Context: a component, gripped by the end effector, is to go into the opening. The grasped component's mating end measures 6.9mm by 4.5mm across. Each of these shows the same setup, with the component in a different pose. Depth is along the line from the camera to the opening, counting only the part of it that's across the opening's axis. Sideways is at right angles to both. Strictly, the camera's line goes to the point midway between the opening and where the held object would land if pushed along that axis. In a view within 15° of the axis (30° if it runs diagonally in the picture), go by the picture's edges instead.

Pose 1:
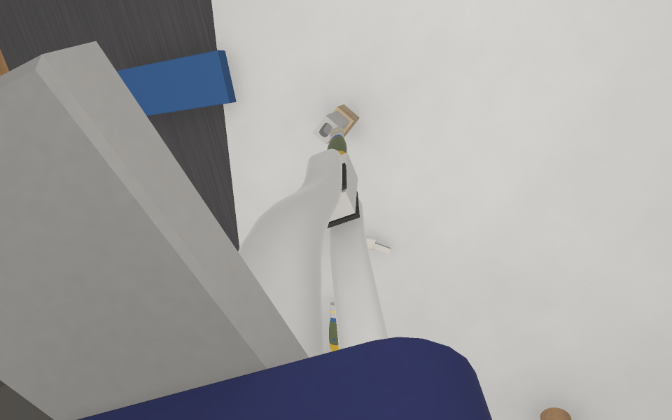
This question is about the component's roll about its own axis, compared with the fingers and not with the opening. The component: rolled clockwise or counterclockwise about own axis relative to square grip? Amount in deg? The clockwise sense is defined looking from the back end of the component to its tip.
0.0°
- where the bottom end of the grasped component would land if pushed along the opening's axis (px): (337, 131)
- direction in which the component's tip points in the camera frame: [0.01, -0.51, 0.86]

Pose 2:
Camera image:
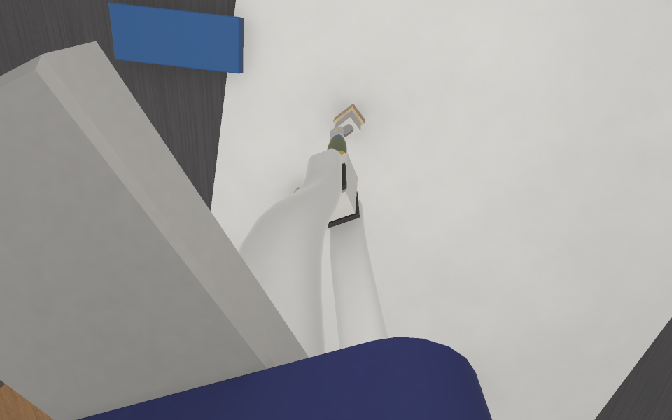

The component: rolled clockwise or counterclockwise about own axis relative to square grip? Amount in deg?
0.0°
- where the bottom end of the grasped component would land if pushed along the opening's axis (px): (339, 125)
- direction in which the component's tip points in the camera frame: [0.01, -0.51, 0.86]

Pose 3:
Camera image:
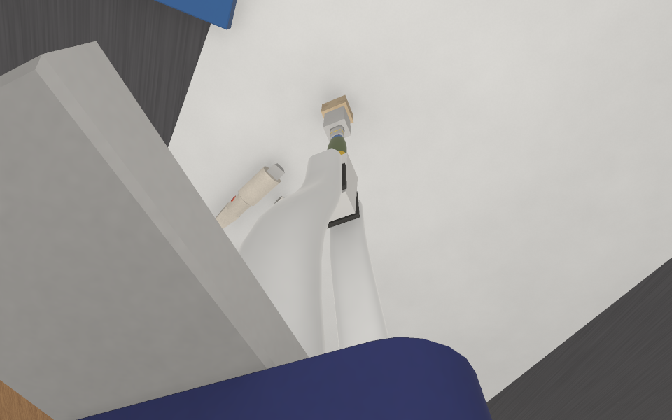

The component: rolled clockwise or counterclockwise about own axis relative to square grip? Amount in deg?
0.0°
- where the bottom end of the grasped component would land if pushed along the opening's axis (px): (337, 131)
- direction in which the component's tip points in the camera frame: [0.01, -0.51, 0.86]

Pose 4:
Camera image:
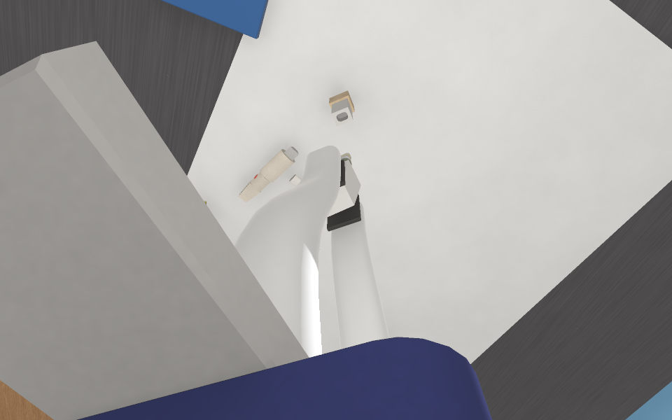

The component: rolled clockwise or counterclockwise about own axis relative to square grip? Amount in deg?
counterclockwise, 4.1°
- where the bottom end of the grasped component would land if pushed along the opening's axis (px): (343, 123)
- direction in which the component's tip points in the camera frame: [0.07, -0.31, 0.95]

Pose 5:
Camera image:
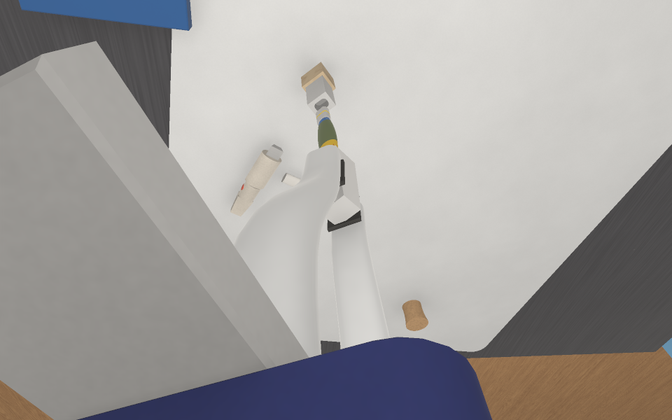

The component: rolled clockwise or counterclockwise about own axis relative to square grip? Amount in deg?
counterclockwise, 20.3°
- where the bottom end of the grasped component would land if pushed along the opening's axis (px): (320, 102)
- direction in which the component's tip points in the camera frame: [-0.11, -0.64, 0.76]

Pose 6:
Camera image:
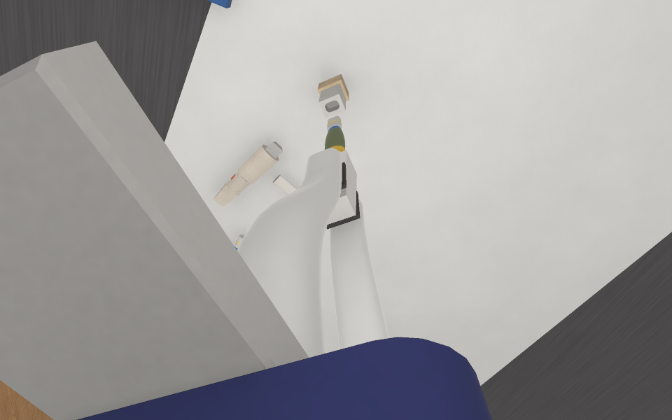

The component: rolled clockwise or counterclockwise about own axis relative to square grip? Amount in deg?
0.0°
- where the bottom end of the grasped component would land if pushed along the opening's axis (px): (334, 112)
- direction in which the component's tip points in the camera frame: [-0.01, -0.59, 0.81]

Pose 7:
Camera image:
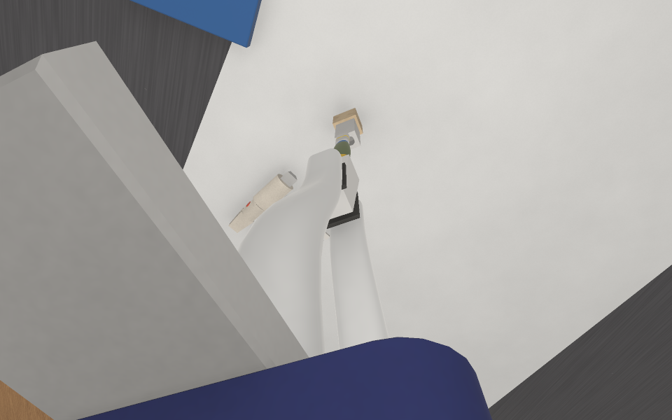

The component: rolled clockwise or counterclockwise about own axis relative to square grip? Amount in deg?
counterclockwise, 0.1°
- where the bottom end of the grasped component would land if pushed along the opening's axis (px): (343, 130)
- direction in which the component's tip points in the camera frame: [0.06, -0.47, 0.88]

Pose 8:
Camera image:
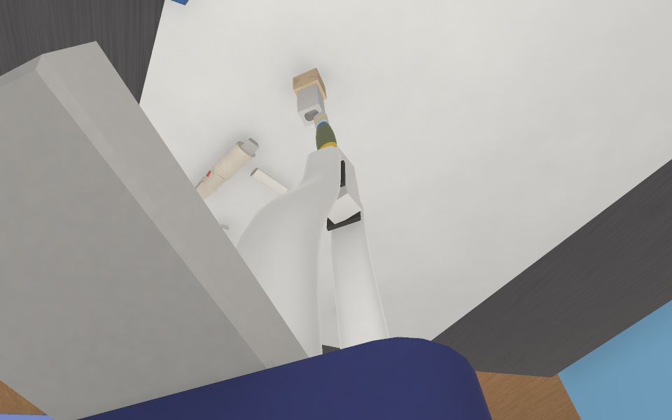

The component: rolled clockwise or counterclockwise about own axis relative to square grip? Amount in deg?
counterclockwise, 13.1°
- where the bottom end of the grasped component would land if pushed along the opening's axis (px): (319, 112)
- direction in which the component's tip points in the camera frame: [-0.13, -0.61, 0.79]
